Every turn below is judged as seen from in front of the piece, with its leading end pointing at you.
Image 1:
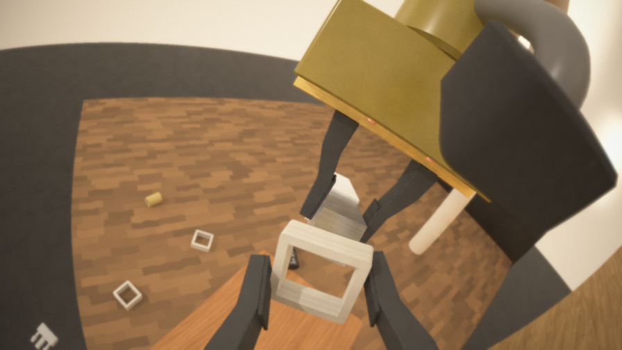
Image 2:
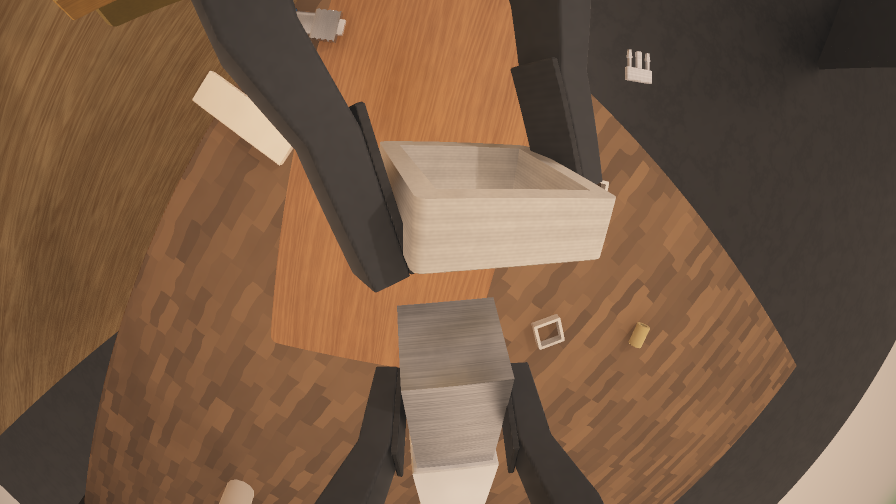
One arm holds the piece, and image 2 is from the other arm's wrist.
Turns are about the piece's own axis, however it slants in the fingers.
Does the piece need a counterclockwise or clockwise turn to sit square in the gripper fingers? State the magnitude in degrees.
16 degrees clockwise
